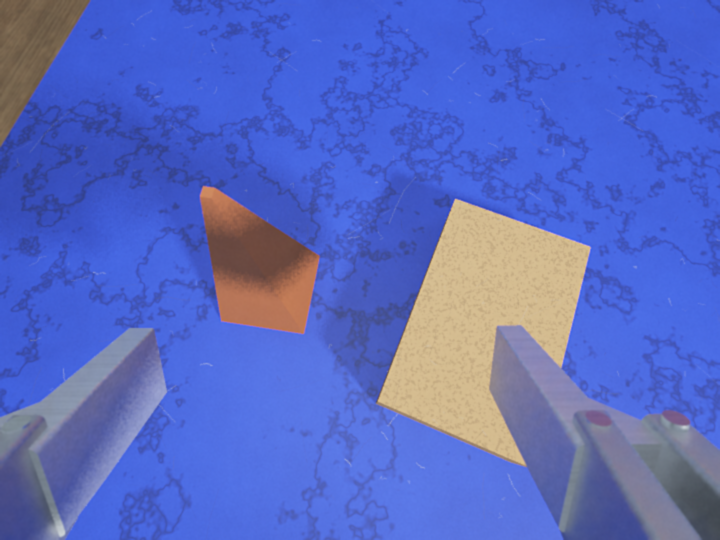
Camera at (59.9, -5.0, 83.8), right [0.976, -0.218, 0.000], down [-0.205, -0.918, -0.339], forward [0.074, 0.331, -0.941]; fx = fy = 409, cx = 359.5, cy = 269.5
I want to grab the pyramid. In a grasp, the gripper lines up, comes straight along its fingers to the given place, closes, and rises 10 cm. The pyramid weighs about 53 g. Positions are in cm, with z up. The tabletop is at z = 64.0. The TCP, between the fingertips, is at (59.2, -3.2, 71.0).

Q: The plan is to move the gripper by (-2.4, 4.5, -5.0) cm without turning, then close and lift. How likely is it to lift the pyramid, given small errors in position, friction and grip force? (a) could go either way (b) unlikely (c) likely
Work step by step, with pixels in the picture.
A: Open fingertips: (150, 288) and (375, 287)
Their height above the table: 2.1 cm
Way in: clear.
The fingers overlap it by 2.4 cm from their tips.
Width at the pads: 3.6 cm
Once gripped, the pads press on it about 15° from head-on.
Weight: about 53 g
Center of mass: (260, 270)
The pads can hold that.
Answer: c
